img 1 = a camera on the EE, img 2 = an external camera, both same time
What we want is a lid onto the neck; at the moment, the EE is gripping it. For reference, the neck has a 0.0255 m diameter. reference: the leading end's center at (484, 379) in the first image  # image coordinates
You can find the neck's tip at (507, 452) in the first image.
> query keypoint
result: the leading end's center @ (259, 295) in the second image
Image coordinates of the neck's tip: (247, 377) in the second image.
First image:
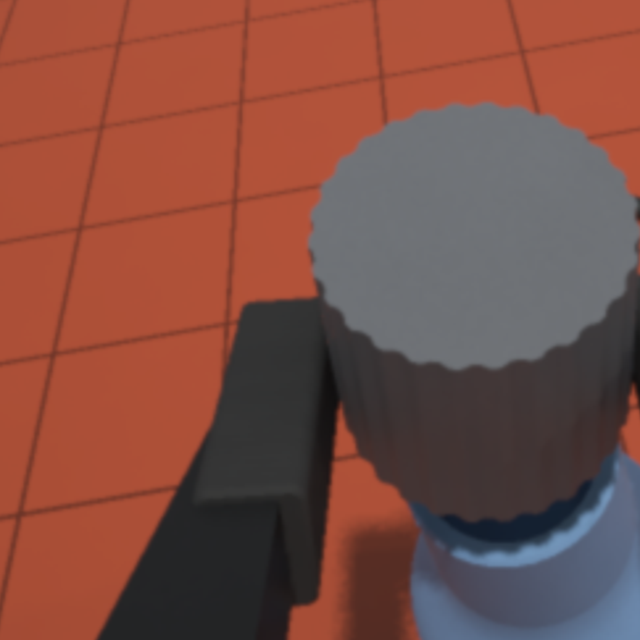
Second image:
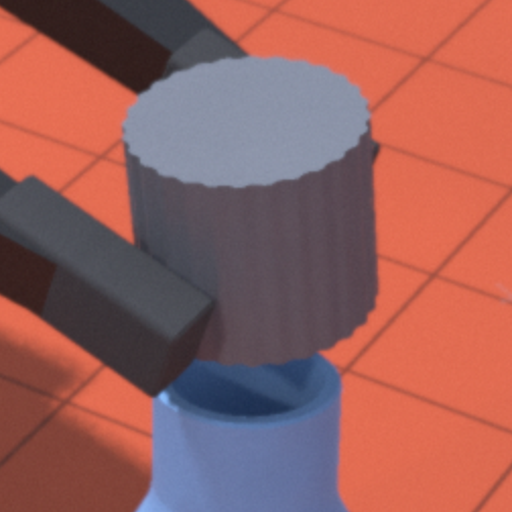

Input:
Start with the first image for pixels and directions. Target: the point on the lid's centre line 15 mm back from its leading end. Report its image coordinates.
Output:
(478, 298)

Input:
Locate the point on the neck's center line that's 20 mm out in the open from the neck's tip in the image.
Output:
(472, 355)

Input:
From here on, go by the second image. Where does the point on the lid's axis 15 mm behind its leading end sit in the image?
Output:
(251, 200)

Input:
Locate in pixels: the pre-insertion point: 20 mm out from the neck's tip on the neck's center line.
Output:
(250, 244)

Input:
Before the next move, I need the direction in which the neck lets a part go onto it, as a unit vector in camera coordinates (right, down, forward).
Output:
[0.01, 0.87, 0.48]

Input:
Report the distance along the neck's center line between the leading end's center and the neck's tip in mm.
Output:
12.9 mm

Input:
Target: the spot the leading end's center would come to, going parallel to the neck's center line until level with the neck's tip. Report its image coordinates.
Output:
(256, 380)

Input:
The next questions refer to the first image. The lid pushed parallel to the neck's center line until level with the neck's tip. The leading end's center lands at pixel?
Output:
(506, 439)

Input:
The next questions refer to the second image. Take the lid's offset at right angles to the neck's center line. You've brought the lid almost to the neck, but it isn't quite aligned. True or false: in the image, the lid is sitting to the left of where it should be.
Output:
False

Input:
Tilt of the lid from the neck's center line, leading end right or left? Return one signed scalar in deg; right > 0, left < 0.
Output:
5

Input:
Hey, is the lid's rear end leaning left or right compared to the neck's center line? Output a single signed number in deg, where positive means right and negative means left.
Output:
-5

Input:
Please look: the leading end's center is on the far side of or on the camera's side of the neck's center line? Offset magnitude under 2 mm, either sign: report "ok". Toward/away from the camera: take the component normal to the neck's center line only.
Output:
ok

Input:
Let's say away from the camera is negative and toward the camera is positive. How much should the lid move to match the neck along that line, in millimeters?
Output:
-0.8 mm

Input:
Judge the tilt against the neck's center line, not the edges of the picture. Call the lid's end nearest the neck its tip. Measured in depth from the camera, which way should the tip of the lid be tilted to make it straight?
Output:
Toward the camera

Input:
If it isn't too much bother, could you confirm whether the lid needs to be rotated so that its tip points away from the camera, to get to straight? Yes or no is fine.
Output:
No
